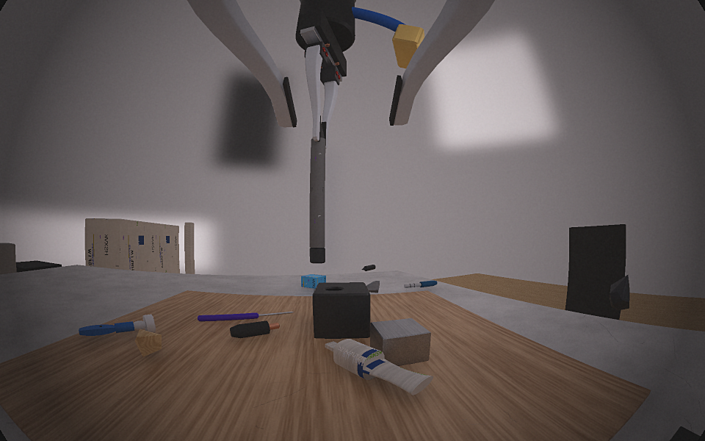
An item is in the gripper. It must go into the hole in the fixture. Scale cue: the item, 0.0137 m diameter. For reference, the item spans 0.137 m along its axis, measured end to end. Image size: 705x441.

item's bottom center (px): (317, 262)
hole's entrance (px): (333, 288)
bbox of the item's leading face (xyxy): [310, 262, 324, 263]
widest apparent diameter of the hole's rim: 17 px
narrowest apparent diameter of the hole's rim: 4 px
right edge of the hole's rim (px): (342, 288)
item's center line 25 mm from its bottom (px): (317, 234)
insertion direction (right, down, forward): [0.01, 1.00, -0.06]
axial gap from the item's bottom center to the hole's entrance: 23.1 mm
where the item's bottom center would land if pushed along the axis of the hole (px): (318, 288)
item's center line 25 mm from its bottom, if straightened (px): (317, 234)
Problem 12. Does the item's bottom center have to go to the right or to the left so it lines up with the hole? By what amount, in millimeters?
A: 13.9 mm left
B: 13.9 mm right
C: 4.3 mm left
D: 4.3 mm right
B
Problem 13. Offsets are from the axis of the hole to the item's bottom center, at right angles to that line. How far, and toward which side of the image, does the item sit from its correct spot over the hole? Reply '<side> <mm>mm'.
left 13.9mm
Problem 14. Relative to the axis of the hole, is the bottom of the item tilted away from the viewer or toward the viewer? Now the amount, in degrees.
0 deg
